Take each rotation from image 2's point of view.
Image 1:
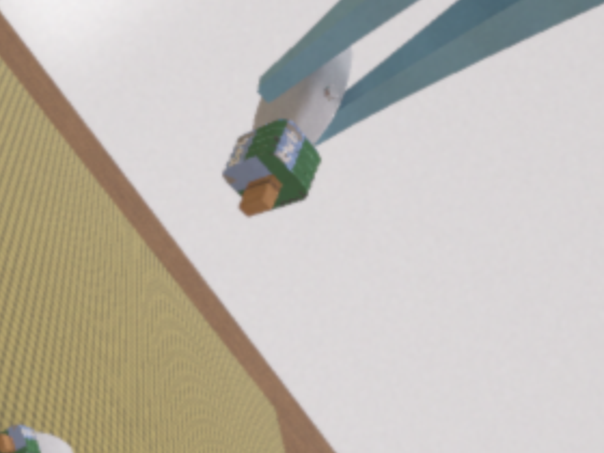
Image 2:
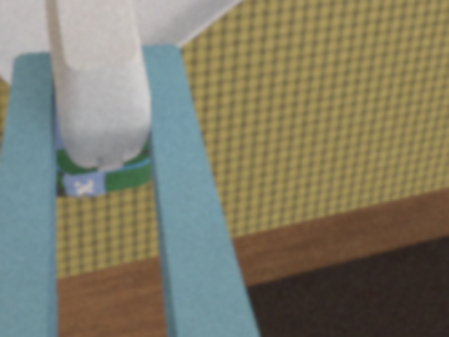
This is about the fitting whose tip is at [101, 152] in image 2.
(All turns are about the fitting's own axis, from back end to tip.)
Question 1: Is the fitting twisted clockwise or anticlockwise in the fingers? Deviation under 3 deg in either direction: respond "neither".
Anticlockwise
